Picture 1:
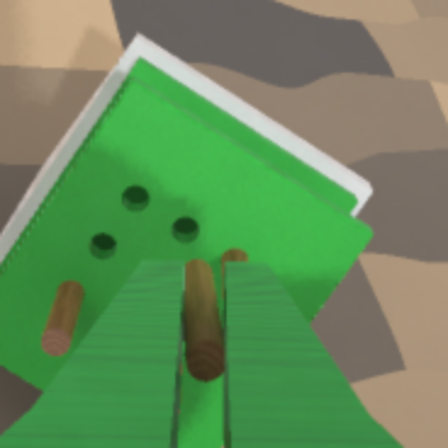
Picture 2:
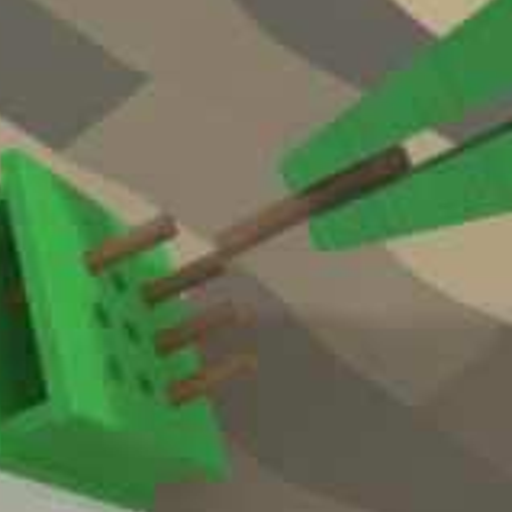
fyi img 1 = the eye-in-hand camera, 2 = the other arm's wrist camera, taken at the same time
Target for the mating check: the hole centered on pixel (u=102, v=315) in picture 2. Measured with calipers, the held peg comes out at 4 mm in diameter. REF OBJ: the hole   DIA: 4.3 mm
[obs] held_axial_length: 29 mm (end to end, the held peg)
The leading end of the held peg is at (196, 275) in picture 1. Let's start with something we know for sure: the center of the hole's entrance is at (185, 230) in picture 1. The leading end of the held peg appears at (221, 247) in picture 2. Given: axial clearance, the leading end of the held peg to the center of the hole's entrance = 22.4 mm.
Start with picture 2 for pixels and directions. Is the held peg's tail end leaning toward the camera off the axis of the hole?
yes

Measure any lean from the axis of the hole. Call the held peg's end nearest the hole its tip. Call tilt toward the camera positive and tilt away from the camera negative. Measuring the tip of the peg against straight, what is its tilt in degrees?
-8.7°

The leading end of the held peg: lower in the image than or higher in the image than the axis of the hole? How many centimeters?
higher, 0.15 cm

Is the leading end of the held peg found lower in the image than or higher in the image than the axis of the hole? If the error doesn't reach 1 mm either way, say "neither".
higher

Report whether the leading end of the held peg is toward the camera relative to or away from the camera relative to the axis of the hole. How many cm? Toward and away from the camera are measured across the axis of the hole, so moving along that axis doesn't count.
toward, 0.31 cm
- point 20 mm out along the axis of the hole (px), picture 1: (182, 289)
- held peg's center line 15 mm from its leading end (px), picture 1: (201, 313)
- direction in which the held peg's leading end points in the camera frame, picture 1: [-0.06, 0.02, 1.00]
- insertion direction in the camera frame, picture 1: [-0.02, -0.13, 0.99]
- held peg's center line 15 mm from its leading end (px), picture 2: (311, 201)
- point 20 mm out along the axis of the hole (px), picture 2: (217, 260)
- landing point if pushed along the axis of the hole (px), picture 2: (90, 310)
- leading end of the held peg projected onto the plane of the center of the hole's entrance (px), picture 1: (197, 211)

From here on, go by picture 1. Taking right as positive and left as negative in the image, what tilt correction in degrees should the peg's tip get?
2.0°
